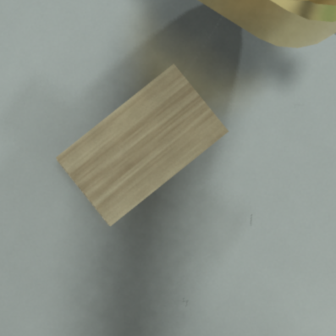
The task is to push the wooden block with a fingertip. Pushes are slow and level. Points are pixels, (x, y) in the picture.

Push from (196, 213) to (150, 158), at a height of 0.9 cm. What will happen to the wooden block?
It slides along with almost no turn.
